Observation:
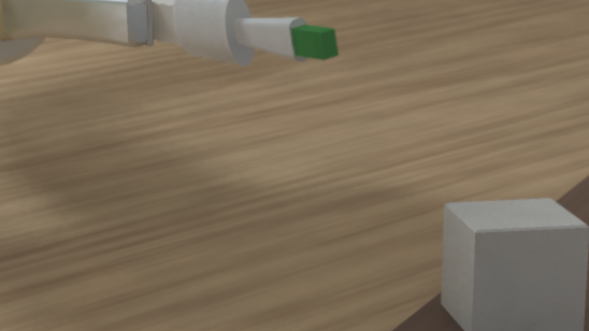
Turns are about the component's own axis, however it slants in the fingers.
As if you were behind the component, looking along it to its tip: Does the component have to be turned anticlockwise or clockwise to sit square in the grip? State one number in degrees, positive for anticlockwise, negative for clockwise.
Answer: +8

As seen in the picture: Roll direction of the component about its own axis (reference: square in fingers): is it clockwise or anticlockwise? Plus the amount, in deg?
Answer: anticlockwise, 8°

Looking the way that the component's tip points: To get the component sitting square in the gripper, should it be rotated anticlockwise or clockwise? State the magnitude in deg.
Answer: anticlockwise, 8°

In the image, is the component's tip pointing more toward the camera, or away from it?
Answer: toward
